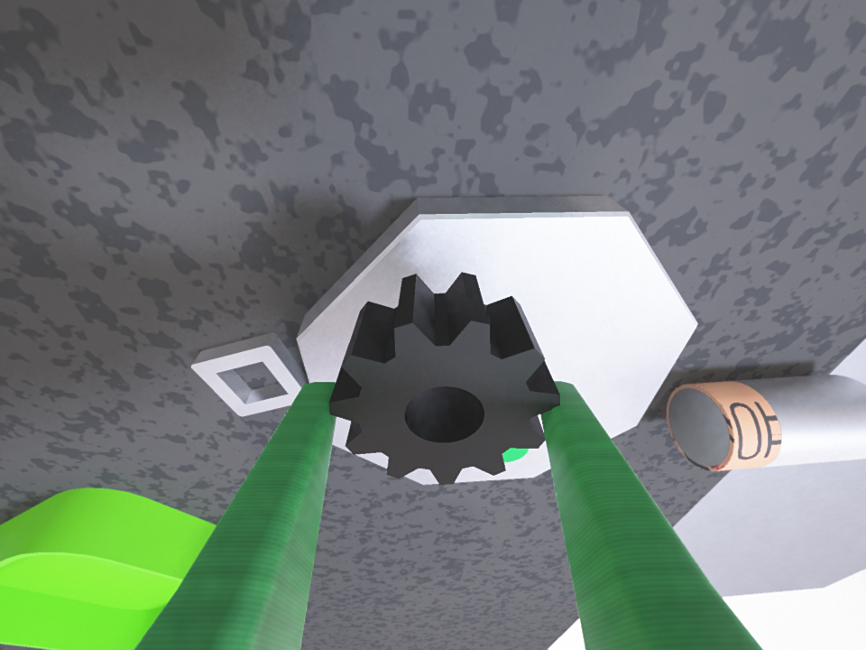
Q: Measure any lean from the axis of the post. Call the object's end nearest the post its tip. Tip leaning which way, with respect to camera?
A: Away from the camera.
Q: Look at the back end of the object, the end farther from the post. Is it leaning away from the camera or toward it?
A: Toward it
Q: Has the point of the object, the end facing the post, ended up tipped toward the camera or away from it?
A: Away from it
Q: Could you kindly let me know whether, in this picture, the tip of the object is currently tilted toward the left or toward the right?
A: The tip is tilted toward the right.
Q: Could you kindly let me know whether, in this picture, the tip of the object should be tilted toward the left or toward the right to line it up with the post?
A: The tip should be tilted toward the left.
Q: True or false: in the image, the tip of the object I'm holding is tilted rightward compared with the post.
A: True
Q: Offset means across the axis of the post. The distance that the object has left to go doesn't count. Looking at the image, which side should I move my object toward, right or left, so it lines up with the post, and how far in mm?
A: Right, 9.7 mm
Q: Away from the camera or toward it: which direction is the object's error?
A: Toward the camera.
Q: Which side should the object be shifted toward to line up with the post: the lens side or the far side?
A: the far side
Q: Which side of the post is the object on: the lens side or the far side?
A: the lens side
